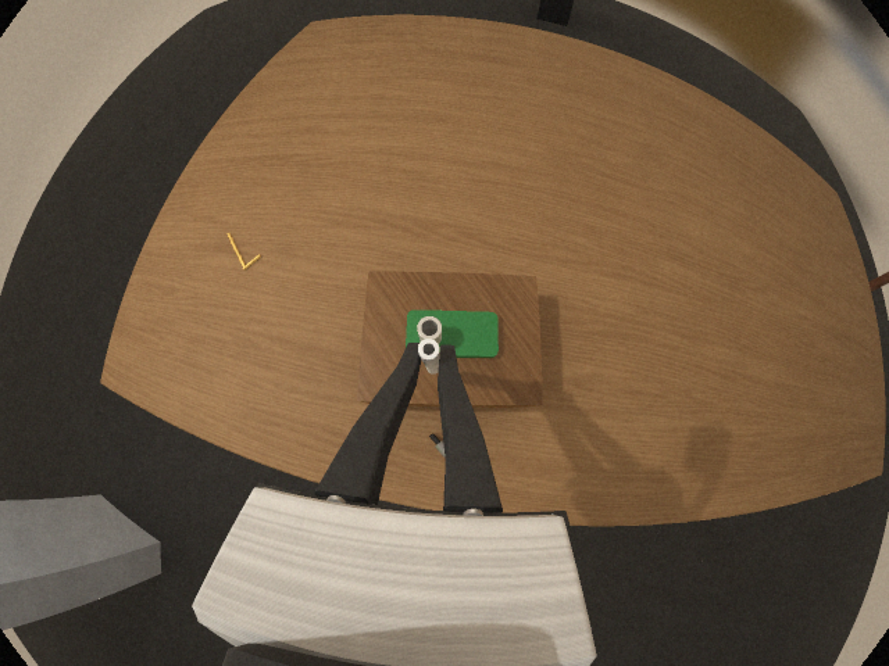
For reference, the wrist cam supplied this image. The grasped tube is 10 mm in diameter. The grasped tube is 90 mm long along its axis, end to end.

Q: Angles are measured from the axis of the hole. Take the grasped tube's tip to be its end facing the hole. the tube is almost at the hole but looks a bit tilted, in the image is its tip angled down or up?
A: its tip is angled up.
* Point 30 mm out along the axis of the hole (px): (428, 315)
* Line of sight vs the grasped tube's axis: 6°
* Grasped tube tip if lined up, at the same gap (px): (429, 327)
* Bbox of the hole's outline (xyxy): [421, 319, 437, 335]
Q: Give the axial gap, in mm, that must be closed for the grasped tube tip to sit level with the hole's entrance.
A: Can't tell exactly from this far: about 0 to 9 mm. A closer look would settle it.
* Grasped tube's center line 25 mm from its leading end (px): (432, 363)
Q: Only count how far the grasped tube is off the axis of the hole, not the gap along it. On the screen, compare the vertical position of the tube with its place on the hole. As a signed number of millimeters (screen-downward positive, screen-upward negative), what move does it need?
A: -30.0 mm
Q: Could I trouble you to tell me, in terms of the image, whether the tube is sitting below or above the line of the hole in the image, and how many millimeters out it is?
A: Below, 30.0 mm
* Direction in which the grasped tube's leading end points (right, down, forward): [-0.01, 0.20, 0.98]
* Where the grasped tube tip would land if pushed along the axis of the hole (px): (433, 367)
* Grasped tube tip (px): (433, 367)
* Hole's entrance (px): (429, 327)
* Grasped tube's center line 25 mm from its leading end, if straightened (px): (432, 361)
